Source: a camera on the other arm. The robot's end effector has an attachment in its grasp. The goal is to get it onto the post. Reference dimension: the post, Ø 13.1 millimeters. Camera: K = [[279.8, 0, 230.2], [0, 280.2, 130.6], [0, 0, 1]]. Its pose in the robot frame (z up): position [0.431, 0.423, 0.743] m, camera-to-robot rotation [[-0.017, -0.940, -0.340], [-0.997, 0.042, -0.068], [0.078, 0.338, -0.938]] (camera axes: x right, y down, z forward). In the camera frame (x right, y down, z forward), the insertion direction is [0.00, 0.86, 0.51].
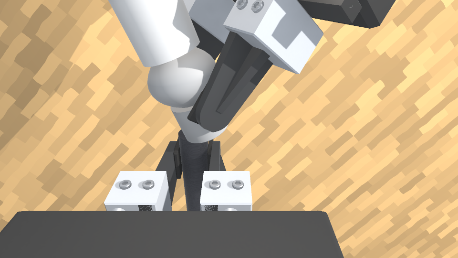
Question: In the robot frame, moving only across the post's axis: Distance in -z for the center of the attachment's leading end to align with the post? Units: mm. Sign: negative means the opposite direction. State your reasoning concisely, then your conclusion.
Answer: Move right ≈ -6.4 mm, along [0.01, -1.00, -0.05]
Move away from the camera ≈ 3.4 mm, along [0.19, 0.05, -0.98]
z: -6.4 × -0.05 + 3.4 × -0.98 = -3.0 mm
Answer: 3.0
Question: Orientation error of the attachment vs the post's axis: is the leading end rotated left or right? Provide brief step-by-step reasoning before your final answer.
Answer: Leading end at (207, 129)
50 mm back along its center line: (153, 13)
If it were straight, that would be at (200, 4)
The difference has a component of 48.4 px left
At about 2.93 px/mm, that's 48.4 / 2.93 = 16.5 mm
Its back end leans asin(16.5 / 50) = 19° that way, so its leading end points right
Answer: Right
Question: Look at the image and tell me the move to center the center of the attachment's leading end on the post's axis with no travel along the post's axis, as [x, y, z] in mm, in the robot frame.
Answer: [0.6, 6.6, -3.0]
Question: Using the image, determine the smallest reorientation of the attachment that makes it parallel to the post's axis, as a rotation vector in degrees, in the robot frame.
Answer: [4, 0, -19]
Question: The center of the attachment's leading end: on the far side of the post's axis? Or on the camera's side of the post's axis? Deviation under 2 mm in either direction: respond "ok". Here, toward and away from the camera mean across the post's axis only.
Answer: Camera's side
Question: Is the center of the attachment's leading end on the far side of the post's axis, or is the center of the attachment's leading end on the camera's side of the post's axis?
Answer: Camera's side
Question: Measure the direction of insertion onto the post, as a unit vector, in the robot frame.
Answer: [-0.98, 0.00, -0.19]
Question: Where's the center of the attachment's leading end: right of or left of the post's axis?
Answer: Right
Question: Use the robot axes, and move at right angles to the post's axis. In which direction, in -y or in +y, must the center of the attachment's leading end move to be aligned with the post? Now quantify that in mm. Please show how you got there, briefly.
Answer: Move right ≈ -6.4 mm, along [0.01, -1.00, -0.05]
Move away from the camera ≈ 3.4 mm, along [0.19, 0.05, -0.98]
y: -6.4 × -1.0 + 3.4 × 0.05 = 6.6 mm
Answer: 6.6 mm +y
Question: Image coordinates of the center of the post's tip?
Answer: (192, 132)
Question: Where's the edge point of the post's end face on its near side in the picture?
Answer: (193, 140)
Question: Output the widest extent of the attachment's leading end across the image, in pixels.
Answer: 46
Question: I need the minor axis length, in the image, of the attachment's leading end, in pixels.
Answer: 22
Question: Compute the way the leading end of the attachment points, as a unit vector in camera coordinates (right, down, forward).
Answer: [0.33, 0.79, 0.51]
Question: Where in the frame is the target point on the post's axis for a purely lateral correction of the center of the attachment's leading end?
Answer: (192, 126)
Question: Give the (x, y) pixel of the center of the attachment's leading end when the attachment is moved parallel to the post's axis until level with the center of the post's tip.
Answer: (207, 135)
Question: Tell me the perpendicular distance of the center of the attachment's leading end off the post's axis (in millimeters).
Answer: 7.3
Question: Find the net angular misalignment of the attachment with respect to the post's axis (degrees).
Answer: 19
